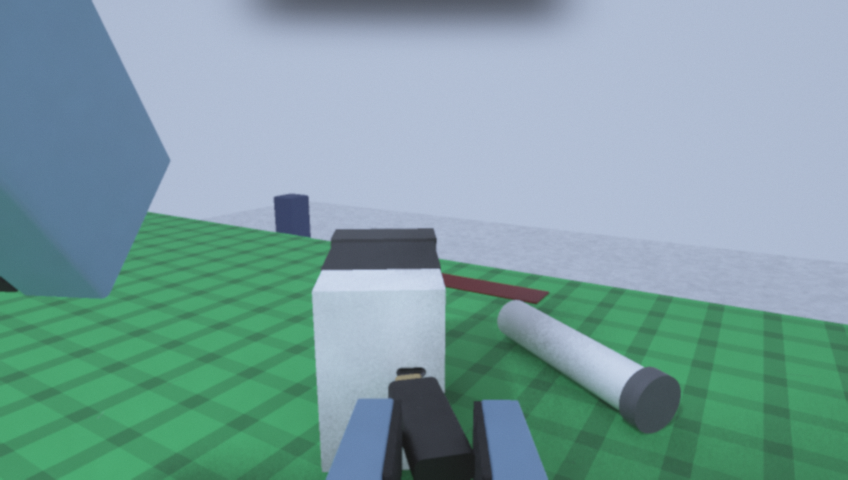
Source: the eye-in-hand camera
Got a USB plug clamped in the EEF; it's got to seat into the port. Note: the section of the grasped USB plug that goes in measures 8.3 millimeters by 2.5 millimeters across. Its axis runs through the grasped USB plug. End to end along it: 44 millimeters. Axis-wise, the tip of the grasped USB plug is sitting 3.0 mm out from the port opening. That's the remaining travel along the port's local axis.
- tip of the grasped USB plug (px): (408, 378)
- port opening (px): (411, 372)
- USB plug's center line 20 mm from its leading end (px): (422, 413)
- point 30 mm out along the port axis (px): (414, 428)
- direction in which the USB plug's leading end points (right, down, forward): [-0.22, -0.24, 0.94]
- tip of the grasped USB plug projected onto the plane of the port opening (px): (408, 373)
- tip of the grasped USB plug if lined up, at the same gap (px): (411, 377)
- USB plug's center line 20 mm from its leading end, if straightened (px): (409, 414)
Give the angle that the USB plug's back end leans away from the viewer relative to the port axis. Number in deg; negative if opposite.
+0.4
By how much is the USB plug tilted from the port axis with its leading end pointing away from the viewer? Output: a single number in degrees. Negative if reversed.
-0.4
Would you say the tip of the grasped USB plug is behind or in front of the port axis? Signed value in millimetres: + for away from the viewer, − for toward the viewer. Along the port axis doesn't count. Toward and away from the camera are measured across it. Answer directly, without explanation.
0
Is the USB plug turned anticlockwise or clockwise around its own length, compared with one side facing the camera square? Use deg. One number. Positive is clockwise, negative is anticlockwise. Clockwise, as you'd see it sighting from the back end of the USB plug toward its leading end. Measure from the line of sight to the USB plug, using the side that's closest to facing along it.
+19.4
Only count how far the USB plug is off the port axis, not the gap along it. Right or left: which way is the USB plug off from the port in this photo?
It's off to the left.
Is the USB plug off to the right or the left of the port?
It's off to the left.
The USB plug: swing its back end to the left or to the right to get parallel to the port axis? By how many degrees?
9.8 degrees left
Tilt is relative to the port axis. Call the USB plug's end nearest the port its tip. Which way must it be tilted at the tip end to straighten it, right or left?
right
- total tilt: 9.8 degrees
